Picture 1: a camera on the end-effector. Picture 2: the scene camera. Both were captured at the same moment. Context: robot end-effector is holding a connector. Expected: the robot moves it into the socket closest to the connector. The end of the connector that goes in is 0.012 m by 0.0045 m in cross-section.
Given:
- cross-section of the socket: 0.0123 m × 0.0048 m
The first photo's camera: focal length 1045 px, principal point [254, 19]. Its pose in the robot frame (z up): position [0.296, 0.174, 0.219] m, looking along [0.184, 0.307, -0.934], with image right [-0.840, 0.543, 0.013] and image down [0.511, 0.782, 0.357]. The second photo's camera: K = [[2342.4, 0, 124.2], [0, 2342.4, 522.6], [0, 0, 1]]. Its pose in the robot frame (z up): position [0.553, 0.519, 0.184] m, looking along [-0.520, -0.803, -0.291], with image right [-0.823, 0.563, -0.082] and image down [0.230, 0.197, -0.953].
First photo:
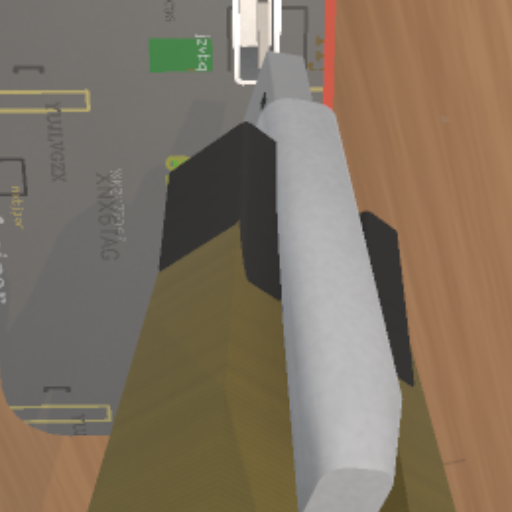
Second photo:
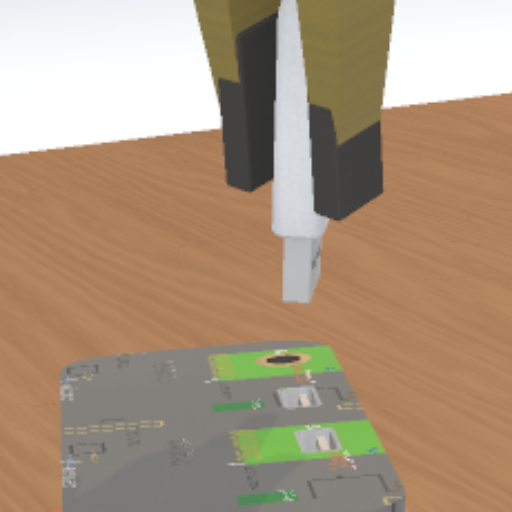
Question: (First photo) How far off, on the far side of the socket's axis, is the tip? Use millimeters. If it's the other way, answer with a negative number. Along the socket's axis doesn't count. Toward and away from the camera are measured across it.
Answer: 0
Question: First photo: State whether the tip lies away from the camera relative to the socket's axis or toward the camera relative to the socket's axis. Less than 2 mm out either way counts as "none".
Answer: none
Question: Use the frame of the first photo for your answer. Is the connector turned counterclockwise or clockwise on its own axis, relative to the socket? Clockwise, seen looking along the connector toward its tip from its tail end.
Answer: clockwise
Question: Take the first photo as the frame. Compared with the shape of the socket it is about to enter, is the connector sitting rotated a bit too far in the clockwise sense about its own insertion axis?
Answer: Yes
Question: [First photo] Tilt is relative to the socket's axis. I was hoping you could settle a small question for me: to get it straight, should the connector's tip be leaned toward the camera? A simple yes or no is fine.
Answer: No
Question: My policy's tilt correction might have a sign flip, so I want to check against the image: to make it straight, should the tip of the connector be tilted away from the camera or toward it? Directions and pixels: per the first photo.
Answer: The tip should be tilted away from the camera.
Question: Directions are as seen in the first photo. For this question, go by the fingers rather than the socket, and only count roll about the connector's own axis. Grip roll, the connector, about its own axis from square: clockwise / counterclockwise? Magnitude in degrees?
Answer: 30 deg counterclockwise
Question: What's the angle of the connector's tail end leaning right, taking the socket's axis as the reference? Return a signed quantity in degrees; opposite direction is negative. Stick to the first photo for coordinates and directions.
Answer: 3
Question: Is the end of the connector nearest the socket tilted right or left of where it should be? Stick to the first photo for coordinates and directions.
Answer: left
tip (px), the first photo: [271, 92]
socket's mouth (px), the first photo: [256, 38]
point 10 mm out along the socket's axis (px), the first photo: [258, 67]
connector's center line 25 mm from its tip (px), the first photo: [295, 245]
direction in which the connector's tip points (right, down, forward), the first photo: [-0.08, -0.55, 0.83]
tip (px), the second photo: [301, 288]
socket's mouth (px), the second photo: [299, 397]
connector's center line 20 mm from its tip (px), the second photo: [305, 173]
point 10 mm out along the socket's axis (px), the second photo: [295, 338]
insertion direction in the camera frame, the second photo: [0.08, 0.95, 0.29]
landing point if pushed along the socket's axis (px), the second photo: [307, 396]
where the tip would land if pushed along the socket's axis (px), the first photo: [267, 36]
